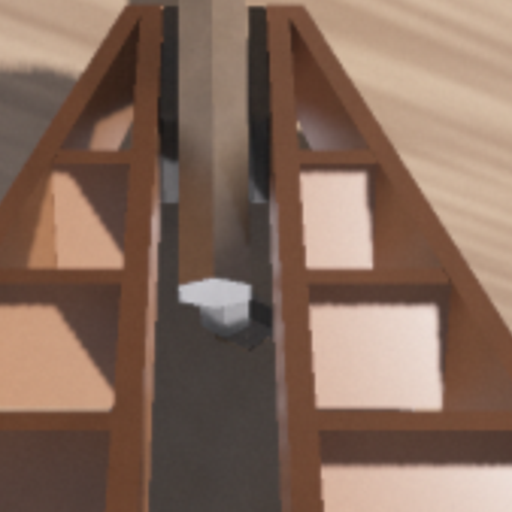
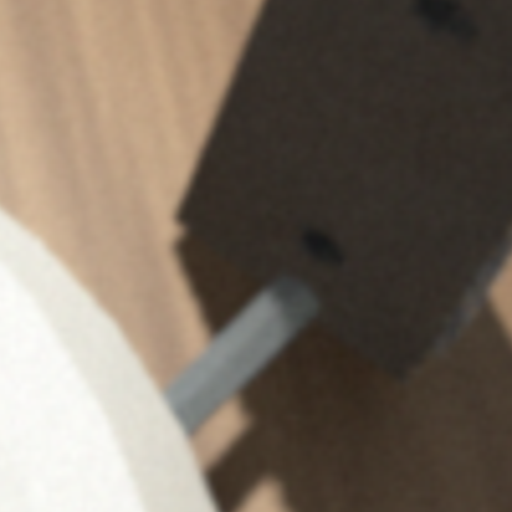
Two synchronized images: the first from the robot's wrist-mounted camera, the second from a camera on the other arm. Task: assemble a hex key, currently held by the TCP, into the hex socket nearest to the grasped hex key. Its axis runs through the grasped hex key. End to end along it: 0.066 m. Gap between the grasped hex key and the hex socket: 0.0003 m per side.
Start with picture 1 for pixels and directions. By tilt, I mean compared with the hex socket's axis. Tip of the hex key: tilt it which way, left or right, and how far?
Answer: 5° to the right
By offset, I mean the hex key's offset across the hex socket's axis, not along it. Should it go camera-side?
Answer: No.
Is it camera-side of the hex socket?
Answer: Yes.
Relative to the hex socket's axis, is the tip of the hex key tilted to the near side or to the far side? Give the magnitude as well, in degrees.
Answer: 8° to the far side
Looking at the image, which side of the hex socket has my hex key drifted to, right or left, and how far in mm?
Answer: Left, 2 mm
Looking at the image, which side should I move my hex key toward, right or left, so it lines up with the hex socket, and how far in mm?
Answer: Right, 2 mm
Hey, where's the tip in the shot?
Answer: [225, 313]
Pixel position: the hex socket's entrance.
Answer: [245, 320]
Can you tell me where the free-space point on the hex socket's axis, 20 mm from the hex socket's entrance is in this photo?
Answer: [222, 227]
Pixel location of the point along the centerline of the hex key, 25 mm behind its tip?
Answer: [221, 216]
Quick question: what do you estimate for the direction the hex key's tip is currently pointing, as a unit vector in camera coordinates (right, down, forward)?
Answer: [0.02, 0.45, 0.90]
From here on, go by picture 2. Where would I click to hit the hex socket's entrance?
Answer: [321, 248]
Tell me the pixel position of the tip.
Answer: [299, 294]
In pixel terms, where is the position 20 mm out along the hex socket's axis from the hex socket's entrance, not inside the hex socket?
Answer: [206, 393]
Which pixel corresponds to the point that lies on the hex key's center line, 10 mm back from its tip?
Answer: [236, 356]
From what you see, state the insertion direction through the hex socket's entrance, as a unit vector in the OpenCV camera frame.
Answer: [0.63, -0.72, 0.29]
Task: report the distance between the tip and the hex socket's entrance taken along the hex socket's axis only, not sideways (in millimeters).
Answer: 7
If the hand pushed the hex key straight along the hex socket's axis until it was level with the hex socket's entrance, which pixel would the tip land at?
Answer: [337, 247]
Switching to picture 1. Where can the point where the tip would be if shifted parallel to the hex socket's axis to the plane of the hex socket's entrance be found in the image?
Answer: [233, 342]
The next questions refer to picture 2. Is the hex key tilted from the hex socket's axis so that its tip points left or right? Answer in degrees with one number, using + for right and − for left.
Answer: 7
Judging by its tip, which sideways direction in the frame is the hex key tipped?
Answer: Right
